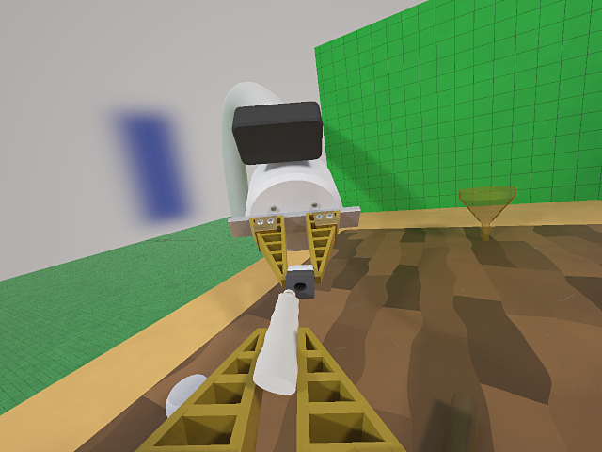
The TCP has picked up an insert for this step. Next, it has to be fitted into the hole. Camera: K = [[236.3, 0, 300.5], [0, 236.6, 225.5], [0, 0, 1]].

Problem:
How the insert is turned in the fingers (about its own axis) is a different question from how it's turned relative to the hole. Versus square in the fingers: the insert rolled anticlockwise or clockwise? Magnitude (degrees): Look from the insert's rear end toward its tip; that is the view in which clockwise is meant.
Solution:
18° clockwise

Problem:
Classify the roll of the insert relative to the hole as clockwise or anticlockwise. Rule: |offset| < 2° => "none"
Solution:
Clockwise

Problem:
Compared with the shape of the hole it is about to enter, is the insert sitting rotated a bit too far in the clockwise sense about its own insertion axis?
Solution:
Yes

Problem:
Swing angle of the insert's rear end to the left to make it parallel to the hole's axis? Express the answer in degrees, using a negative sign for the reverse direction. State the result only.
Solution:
1

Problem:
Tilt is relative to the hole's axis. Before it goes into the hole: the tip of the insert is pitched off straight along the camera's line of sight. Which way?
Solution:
Away from the lens

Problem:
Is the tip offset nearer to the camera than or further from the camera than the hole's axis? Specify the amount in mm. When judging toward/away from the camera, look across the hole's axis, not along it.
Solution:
3.4 mm further

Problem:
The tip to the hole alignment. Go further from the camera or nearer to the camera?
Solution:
Nearer

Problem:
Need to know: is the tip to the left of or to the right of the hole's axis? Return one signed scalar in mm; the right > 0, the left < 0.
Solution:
-5.6

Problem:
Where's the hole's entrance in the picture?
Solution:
(300, 286)

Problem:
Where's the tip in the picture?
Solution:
(289, 293)

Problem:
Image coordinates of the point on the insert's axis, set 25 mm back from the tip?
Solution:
(287, 307)

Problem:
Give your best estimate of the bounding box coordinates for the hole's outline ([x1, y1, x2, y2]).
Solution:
[294, 282, 306, 291]

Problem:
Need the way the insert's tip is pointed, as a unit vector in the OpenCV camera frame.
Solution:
[0.00, 0.02, 1.00]

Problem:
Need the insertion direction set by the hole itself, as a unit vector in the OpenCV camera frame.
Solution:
[0.02, -0.10, 0.99]

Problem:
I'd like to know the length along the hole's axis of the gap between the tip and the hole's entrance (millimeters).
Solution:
4.1

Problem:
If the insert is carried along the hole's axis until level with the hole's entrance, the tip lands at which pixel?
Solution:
(290, 291)

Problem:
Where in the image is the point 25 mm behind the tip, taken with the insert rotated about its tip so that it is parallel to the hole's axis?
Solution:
(286, 313)

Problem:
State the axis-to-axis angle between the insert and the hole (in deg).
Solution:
7
